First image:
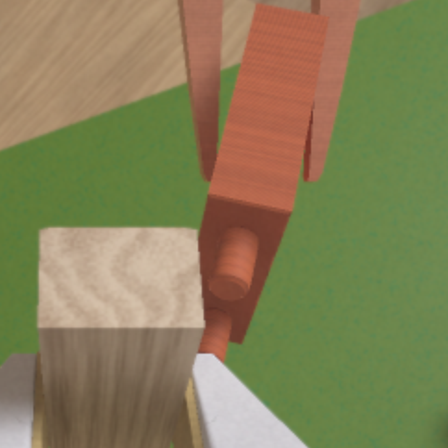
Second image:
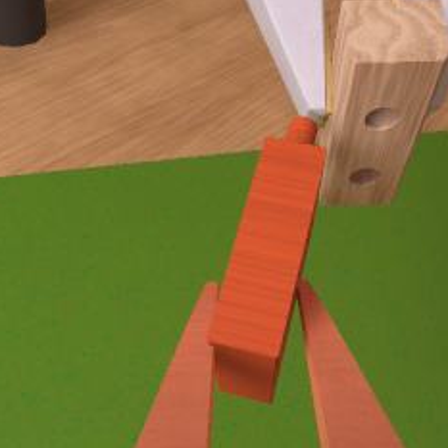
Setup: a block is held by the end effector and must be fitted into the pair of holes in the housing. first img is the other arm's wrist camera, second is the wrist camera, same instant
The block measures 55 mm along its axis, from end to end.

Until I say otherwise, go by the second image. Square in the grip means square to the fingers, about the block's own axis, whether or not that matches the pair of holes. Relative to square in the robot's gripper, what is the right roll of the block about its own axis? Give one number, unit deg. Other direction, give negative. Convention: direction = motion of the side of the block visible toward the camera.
0

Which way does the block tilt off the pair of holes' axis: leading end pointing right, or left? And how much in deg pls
15° right

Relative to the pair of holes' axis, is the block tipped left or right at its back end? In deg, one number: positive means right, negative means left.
-15

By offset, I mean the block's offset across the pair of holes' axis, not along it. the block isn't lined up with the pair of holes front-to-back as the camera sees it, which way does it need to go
back, away from the camera

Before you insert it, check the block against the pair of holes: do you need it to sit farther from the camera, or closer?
Farther

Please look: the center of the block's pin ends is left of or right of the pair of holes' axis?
Left

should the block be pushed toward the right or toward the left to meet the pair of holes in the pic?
toward the right

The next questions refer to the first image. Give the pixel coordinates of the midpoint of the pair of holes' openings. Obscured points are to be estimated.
[111, 337]

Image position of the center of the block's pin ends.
[215, 330]

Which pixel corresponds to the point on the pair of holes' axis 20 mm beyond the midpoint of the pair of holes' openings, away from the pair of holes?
[108, 238]

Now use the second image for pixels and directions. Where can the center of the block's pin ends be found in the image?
[300, 154]

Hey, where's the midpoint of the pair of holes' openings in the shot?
[372, 150]

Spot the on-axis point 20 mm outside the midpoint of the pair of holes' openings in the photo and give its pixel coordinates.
[383, 223]

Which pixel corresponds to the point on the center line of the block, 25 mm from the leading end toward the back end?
[277, 245]

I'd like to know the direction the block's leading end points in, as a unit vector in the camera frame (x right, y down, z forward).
[0.25, -0.87, 0.42]

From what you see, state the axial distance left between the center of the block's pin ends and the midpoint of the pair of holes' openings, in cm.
0.11

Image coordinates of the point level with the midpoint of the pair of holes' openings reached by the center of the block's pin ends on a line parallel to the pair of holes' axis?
[300, 150]

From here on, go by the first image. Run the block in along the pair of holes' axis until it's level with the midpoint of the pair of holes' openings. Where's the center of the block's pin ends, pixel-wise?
[215, 335]
